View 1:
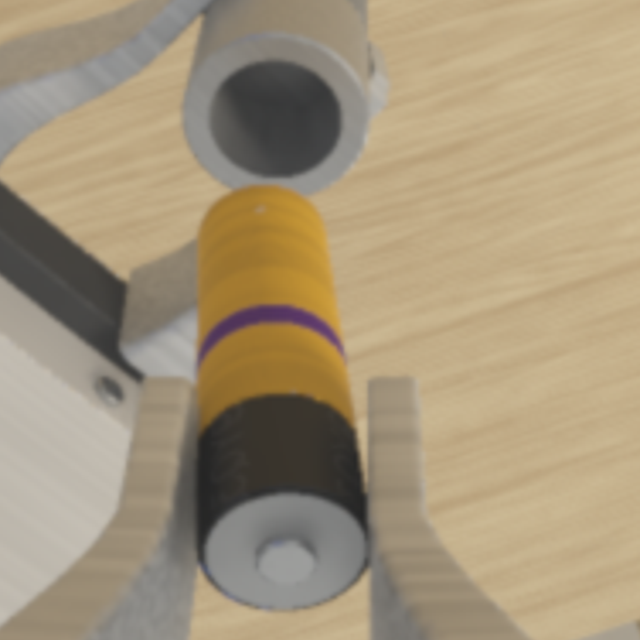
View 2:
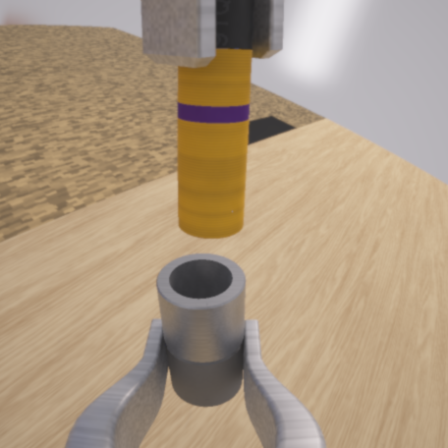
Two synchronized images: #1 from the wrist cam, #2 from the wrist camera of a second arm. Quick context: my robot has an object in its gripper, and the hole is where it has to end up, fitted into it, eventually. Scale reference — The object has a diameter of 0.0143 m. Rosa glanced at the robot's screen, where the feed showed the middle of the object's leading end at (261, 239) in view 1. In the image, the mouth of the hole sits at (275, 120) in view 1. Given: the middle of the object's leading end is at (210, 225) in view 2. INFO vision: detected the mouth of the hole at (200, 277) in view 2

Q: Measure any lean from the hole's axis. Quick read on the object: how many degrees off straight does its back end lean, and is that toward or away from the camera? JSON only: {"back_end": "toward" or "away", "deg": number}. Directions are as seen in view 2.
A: {"back_end": "away", "deg": 5}
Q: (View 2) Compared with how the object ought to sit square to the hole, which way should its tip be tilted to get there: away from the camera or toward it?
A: Away from the camera
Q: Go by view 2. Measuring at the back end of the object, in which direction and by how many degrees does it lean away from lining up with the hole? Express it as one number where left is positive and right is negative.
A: -3°
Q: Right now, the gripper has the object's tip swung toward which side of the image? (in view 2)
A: Left
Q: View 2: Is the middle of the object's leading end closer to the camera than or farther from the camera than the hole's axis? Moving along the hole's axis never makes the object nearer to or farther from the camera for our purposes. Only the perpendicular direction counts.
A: closer
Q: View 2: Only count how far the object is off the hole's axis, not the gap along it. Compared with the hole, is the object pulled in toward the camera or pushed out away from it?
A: Pulled in
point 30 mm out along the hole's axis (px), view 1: (261, 260)
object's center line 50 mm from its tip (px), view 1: (285, 554)
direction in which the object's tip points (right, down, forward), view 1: [-0.07, -0.34, 0.94]
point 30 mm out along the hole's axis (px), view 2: (195, 167)
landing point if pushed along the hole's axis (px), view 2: (212, 288)
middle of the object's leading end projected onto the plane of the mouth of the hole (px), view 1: (270, 158)
